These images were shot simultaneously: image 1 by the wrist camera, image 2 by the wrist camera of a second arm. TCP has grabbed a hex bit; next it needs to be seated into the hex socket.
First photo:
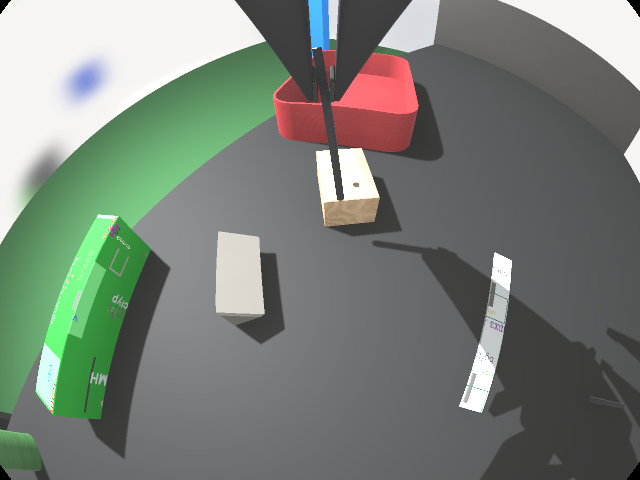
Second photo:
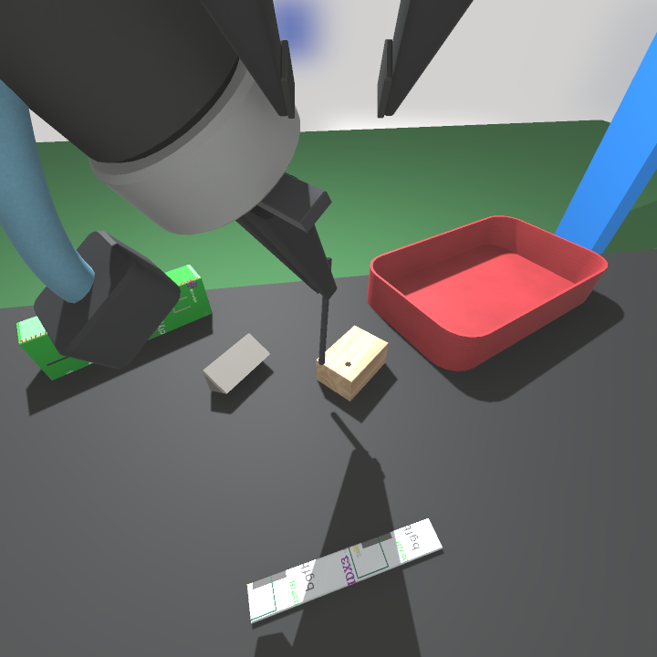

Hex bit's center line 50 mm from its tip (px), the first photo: [328, 116]
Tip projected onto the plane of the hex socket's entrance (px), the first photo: [340, 206]
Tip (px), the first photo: [340, 198]
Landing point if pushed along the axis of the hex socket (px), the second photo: [321, 368]
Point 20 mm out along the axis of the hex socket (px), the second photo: [349, 347]
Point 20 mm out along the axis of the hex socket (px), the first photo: [358, 161]

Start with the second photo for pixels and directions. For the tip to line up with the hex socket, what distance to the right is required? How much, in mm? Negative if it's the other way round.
21.1
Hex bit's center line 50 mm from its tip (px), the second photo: [325, 305]

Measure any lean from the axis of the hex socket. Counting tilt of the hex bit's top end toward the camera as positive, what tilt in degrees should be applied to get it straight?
14°

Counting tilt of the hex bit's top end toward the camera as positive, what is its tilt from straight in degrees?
-14°
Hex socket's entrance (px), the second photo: [348, 364]

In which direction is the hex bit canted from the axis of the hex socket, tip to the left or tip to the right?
Left
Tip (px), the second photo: [321, 363]

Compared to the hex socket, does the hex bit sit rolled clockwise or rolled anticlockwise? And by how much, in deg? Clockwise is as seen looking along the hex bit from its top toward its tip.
Can't tell exactly from this view: somewhere between 19° clockwise and 19° anticlockwise. I'd look again from closer, or from another side.

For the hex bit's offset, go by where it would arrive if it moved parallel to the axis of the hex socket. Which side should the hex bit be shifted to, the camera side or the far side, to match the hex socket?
The far side, 5.4 mm.

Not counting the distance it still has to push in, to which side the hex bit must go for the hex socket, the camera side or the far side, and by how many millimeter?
To the far side, 5.4 mm.
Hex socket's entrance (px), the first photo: [356, 184]

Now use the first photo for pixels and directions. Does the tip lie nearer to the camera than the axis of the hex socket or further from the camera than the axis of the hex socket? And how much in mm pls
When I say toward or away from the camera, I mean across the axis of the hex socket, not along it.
Nearer, 19.7 mm

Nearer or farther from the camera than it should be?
nearer
